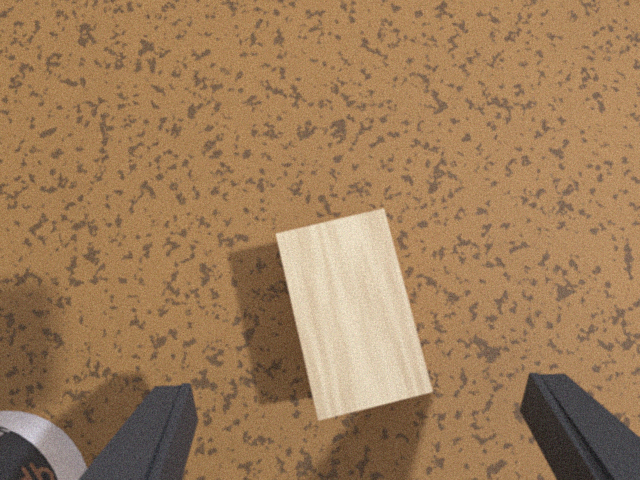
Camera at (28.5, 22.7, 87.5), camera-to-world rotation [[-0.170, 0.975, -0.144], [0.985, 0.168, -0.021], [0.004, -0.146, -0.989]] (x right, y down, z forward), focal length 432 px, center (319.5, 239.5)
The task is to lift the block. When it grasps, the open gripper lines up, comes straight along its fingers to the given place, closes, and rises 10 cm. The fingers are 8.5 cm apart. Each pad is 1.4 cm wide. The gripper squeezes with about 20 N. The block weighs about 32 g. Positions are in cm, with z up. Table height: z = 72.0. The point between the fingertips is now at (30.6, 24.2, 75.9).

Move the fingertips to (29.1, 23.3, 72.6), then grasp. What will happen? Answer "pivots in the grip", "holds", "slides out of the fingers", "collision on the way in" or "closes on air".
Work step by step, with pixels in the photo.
Open fingertips: (206, 328) and (457, 320)
Their height above the table: 0.6 cm
Way in: clear.
The fingers overlap it by 3.4 cm from their tips.
Width at the pads: 3.3 cm
Once gripped, the pads press on it head-on.
Weight: about 32 g
Center of mass: (348, 309)
The pads can hold that.
Answer: holds

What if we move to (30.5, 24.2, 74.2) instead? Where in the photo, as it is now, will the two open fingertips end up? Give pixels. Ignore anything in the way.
(212, 383) and (496, 374)

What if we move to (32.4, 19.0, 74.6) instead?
(19, 423) and (317, 414)

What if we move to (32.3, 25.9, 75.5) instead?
(249, 475) and (575, 465)
